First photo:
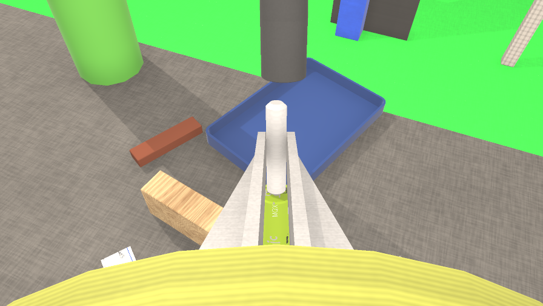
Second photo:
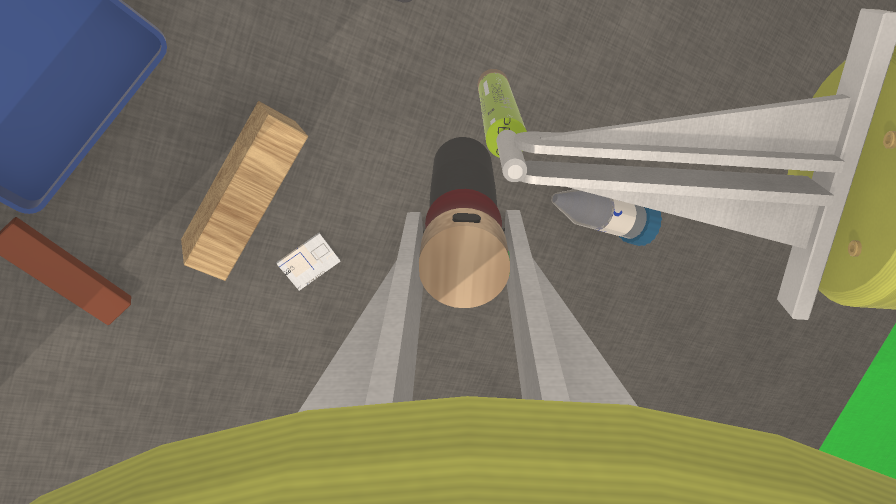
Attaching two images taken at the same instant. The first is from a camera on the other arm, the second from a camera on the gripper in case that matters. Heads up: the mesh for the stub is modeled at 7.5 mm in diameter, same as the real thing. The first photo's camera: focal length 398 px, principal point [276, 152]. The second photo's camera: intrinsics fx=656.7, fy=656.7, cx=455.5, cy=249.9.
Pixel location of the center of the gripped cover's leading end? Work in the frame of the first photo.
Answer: [283, 76]
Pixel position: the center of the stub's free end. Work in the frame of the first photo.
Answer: [276, 102]
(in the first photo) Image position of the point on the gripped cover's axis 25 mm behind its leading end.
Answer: [284, 6]
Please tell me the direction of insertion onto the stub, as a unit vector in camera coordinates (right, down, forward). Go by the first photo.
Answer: [0.00, 0.89, 0.46]
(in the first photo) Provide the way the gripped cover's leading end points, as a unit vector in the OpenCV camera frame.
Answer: [0.00, 0.89, 0.46]
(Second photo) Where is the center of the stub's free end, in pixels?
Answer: [515, 172]
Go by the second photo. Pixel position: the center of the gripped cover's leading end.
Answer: [462, 165]
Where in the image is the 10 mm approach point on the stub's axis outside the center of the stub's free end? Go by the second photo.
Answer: [517, 182]
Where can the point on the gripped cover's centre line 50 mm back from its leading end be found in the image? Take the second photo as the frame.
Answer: [463, 233]
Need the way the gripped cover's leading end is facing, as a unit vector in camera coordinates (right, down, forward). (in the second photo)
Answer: [0.00, -0.42, 0.91]
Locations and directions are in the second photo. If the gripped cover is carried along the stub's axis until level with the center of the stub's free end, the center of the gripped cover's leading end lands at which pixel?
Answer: [462, 160]
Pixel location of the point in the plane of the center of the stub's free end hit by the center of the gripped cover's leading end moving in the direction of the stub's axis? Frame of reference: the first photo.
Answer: [283, 87]
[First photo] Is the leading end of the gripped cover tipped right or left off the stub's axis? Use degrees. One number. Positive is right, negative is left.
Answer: 0
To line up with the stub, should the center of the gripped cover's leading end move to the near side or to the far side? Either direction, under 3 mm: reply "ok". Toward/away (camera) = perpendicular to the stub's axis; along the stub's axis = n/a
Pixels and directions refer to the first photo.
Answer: Near side
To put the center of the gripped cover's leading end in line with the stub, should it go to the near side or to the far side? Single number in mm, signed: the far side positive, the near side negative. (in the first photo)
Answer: -16.1
